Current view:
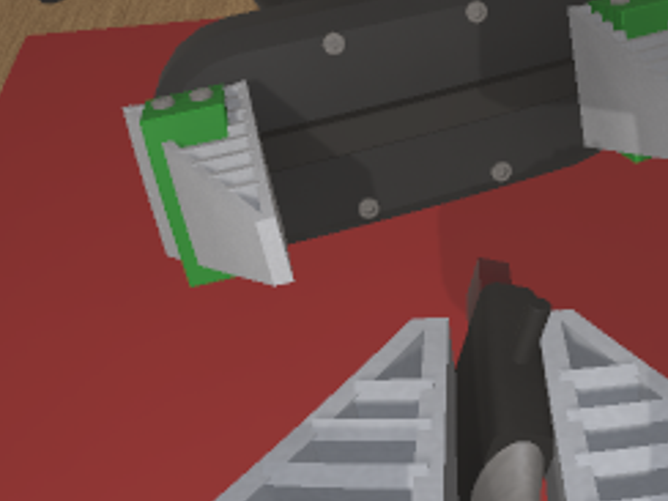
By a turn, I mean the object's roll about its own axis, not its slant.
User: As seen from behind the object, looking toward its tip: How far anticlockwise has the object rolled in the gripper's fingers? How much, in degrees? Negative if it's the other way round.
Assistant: -18
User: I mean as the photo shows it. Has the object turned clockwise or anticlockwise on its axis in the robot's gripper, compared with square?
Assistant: Clockwise
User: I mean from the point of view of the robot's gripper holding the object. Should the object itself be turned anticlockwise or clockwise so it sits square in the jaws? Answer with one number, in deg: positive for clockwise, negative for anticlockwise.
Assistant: -18
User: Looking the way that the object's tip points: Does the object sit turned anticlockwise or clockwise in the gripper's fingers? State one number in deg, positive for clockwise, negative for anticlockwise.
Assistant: 18
